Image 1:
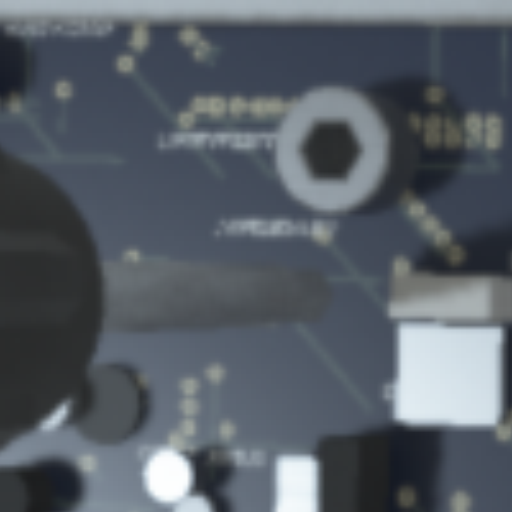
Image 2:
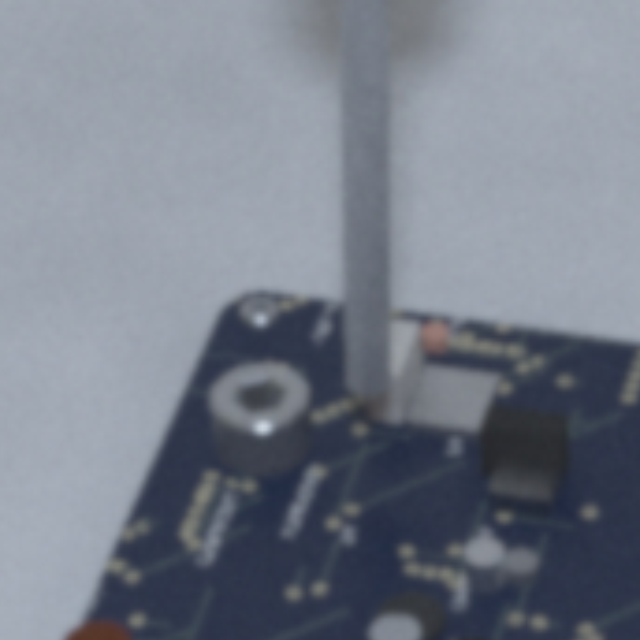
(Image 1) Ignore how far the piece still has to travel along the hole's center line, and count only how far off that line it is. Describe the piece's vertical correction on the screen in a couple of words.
Move it up
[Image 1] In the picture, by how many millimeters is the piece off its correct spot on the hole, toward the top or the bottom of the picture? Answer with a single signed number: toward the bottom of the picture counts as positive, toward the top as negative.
+13.4 mm
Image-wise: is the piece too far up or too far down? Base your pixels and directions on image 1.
Too far down
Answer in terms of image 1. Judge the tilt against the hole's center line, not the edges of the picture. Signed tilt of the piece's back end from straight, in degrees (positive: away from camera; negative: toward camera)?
-8°
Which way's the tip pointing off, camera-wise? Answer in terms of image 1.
Away from the camera.
